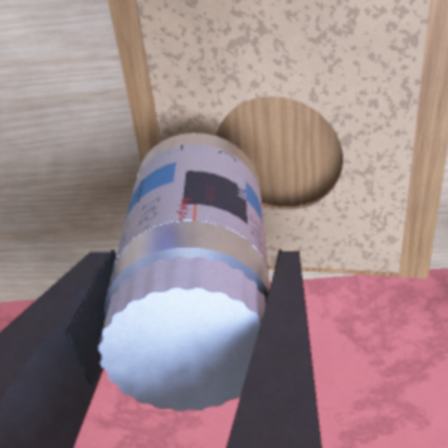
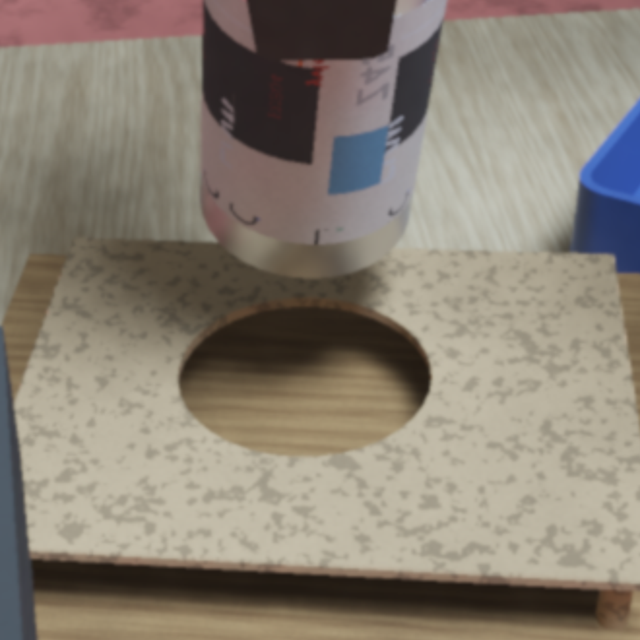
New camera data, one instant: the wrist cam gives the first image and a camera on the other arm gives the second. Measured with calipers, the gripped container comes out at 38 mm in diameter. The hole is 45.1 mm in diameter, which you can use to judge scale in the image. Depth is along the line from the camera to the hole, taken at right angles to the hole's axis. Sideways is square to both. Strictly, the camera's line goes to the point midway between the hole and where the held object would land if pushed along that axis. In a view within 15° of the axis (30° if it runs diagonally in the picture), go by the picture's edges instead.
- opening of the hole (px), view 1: (279, 156)
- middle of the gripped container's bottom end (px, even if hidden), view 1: (200, 185)
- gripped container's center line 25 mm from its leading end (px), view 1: (197, 224)
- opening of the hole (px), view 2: (304, 371)
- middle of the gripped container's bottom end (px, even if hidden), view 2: (304, 208)
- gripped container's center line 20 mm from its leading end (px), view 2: (312, 124)
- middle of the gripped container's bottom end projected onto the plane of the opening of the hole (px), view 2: (305, 295)
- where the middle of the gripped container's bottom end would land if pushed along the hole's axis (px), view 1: (213, 156)
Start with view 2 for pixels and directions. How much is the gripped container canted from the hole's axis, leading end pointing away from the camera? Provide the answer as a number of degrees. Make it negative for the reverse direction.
12
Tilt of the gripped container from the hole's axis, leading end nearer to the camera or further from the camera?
further
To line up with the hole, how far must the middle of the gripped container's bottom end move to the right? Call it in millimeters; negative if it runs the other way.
0
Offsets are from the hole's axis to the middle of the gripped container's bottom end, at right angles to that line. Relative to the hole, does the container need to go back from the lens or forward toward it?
Forward toward the lens, 23 mm.
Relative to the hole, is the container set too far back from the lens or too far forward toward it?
Too far back from the lens, 23 mm.
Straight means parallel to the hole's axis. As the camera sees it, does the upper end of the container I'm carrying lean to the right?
Yes
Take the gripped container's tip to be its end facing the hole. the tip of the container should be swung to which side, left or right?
right
